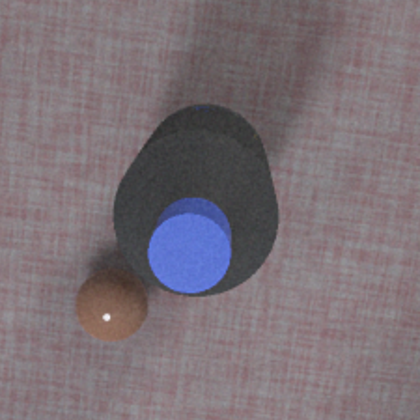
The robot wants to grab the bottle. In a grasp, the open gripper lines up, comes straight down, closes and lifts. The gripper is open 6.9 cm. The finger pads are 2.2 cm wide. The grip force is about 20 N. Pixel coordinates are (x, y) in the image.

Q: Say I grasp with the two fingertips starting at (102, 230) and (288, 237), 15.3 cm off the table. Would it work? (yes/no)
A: yes
